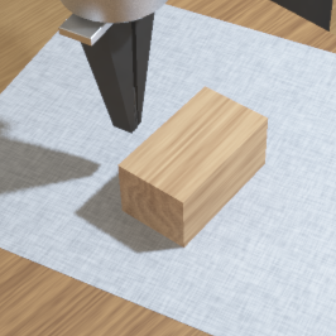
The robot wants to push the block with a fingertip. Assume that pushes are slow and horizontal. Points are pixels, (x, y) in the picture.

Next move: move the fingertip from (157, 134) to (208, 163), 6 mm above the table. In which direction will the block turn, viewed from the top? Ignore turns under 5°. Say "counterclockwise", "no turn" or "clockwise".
clockwise
